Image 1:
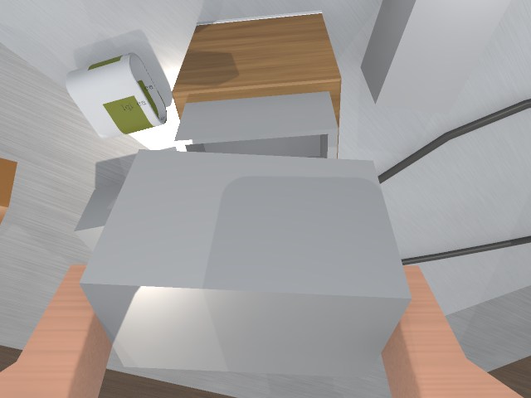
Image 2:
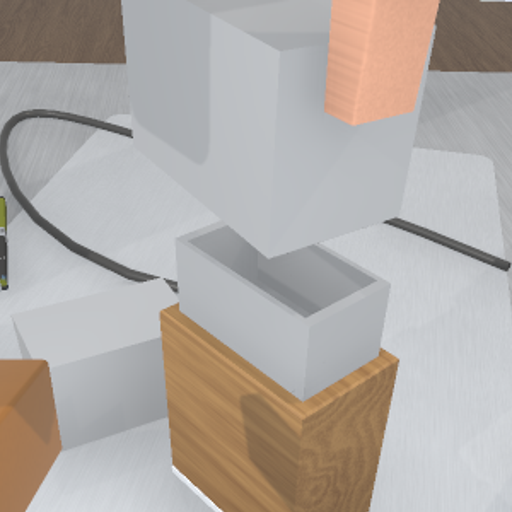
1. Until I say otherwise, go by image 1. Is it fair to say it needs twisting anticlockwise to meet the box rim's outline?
Yes
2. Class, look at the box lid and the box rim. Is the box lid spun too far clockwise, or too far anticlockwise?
clockwise
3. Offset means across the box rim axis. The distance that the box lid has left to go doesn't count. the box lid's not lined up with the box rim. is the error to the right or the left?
to the left
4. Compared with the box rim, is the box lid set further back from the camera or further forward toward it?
Further forward
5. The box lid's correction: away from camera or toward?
Away from the camera.
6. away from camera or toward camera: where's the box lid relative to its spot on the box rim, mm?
toward camera, 6.4 mm
